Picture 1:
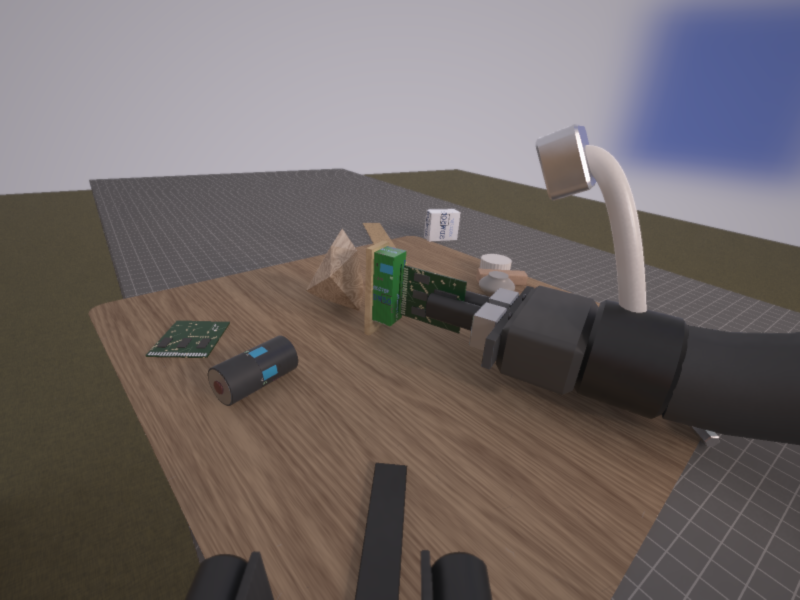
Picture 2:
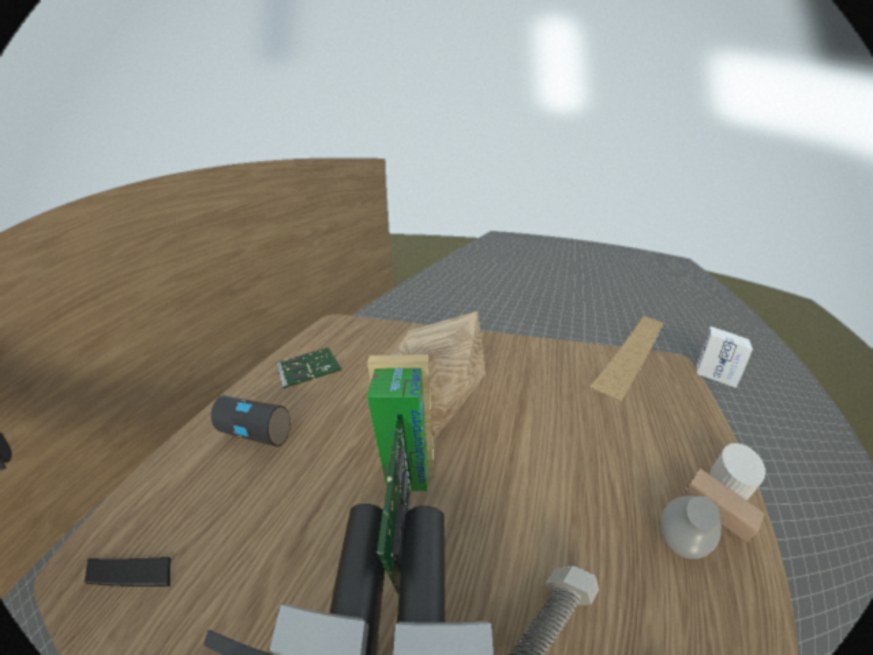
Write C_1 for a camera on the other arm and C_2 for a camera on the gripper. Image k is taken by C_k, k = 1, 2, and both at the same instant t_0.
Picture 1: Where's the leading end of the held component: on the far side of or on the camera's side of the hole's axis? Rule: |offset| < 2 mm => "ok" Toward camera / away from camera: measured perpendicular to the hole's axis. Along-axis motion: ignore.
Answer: ok
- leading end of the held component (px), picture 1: [402, 290]
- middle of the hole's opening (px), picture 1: [399, 289]
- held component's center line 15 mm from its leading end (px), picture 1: [419, 295]
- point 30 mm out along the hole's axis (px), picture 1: [433, 299]
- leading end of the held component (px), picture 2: [404, 458]
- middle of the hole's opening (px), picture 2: [404, 452]
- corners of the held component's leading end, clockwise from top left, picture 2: [396, 420], [401, 420], [410, 487], [407, 487]
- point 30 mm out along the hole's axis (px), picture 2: [398, 516]
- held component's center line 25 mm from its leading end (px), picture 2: [398, 510]
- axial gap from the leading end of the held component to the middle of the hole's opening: 2.8 mm
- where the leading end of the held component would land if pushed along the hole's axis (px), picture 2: [404, 452]
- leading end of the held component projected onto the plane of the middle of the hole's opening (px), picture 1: [399, 289]
